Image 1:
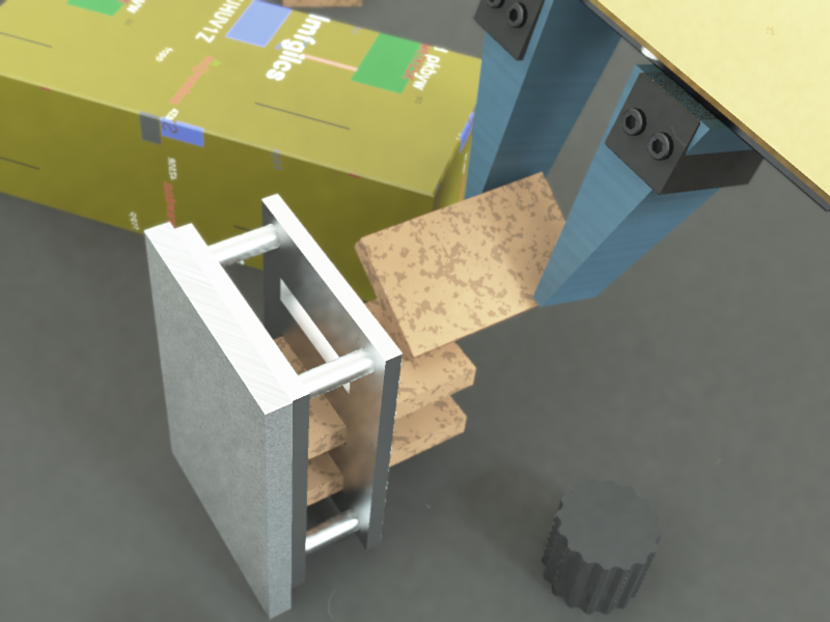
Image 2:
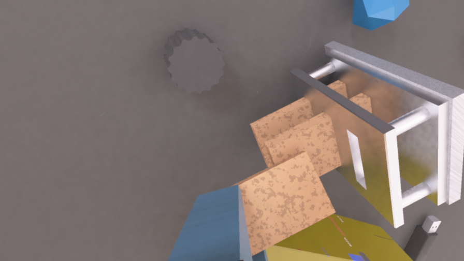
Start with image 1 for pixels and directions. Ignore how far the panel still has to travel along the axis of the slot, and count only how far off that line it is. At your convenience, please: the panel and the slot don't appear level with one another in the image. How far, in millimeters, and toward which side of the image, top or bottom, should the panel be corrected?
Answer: Toward the bottom, 1 mm

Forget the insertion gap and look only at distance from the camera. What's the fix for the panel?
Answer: Move it toward the camera.

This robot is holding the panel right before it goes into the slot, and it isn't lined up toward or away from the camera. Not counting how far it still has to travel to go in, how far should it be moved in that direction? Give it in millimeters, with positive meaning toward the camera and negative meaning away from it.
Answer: +7 mm
